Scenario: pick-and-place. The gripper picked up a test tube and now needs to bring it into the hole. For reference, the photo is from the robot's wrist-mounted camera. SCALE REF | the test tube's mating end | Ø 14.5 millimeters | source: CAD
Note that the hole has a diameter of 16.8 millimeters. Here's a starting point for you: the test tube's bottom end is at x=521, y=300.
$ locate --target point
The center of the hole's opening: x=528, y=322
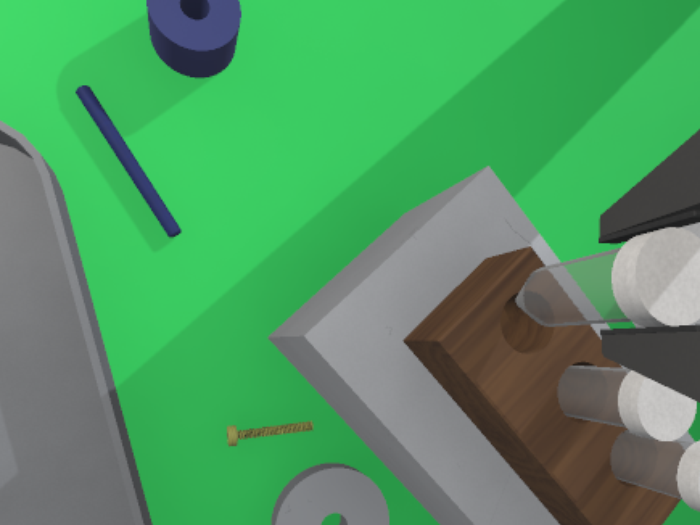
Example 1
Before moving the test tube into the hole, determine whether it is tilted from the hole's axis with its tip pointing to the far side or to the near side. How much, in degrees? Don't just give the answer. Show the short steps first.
Tip at x=521, y=300
50 mm back along its center line: x=667, y=278
If it were straight, that would be at x=678, y=282
The difference has a component of 10.3 px to the near side
At about 4.31 px/mm, that's 10.3 / 4.31 = 2.4 mm
Its tail end leans asin(2.4 / 50) = 3° that way, so its tip points to the far side
Answer: 3° to the far side

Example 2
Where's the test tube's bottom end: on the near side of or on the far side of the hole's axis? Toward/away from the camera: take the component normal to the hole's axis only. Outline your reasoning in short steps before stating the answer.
Tip at x=521, y=300, hole at x=528, y=322
Gap along the axis ≈ 1.8 mm
Pushed straight in, it lands at x=518, y=301
Its miss has a component of 8.3 px to the near side
Scale that way ≈ 3.24 px/mm
Offset = 8.3 / 3.24 = 2.6 mm
Answer: near side

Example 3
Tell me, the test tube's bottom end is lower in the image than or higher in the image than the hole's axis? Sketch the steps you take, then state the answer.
Tip at x=521, y=300, hole at x=528, y=322
Gap along the axis ≈ 1.8 mm
Pushed straight in, it lands at x=518, y=301
Its miss has a component of 21.9 px toward the top of the picture
Scale that way ≈ 3.77 px/mm
Offset = 21.9 / 3.77 = 5.8 mm
Answer: higher

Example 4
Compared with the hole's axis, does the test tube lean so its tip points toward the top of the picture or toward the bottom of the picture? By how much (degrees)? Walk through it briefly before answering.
Tip at x=521, y=300
50 mm back along its center line: x=667, y=278
If it were straight, that would be at x=678, y=282
The difference has a component of 4.8 px toward the top of the picture
At about 5.6 px/mm, that's 4.8 / 5.6 = 0.9 mm
Its tail end leans asin(0.9 / 50) = 1° that way, so its tip points toward the bottom of the picture
Answer: 1° down

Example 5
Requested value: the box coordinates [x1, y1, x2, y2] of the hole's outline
[500, 290, 554, 353]

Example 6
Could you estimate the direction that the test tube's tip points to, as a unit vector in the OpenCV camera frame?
[-0.29, 0.04, 0.96]
